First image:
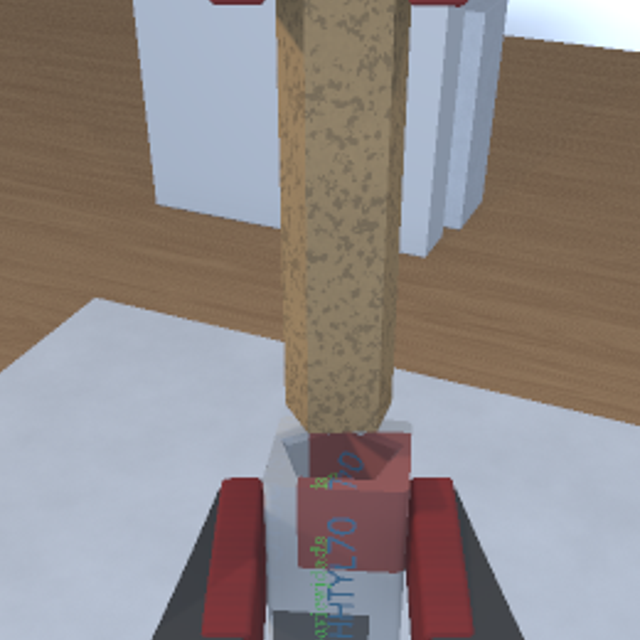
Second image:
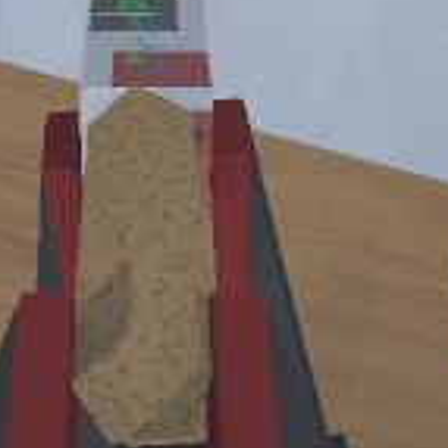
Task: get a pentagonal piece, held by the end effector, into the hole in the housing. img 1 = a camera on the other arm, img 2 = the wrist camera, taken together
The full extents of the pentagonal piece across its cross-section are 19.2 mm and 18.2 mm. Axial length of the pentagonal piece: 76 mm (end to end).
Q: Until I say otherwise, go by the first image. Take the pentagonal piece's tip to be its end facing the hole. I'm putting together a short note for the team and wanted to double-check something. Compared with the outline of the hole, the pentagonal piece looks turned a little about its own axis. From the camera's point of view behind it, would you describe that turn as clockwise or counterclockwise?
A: Counterclockwise
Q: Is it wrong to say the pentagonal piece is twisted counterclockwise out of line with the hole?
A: No
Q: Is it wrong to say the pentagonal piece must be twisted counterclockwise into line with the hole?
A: Yes
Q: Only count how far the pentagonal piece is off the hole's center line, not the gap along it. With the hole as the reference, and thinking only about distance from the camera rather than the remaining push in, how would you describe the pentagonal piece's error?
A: Further from the camera than the target
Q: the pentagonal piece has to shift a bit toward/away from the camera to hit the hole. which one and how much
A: toward, 6 mm
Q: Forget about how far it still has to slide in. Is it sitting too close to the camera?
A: No
